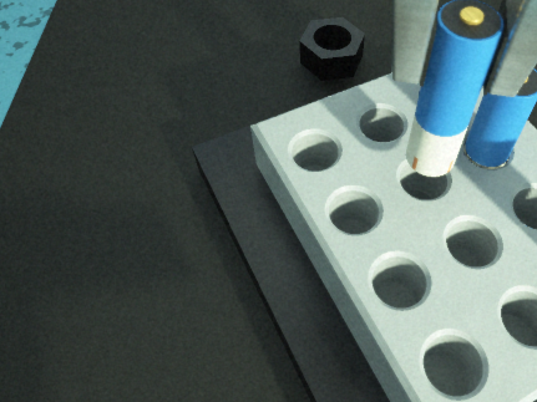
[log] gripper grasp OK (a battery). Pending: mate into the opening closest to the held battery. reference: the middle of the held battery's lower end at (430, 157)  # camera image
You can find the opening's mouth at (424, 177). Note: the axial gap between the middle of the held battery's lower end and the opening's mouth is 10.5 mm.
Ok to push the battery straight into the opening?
Yes. It's lined up and straight, so slide it straight in.
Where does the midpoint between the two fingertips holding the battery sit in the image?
(453, 71)
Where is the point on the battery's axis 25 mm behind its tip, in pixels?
(447, 98)
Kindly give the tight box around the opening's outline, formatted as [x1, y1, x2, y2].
[400, 158, 448, 197]
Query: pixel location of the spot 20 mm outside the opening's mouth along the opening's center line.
(436, 136)
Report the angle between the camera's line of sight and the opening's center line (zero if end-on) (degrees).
36
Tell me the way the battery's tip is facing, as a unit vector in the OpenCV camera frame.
[-0.05, 0.58, 0.81]
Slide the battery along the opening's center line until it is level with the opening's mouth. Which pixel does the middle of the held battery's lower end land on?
(424, 177)
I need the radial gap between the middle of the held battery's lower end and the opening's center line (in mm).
0
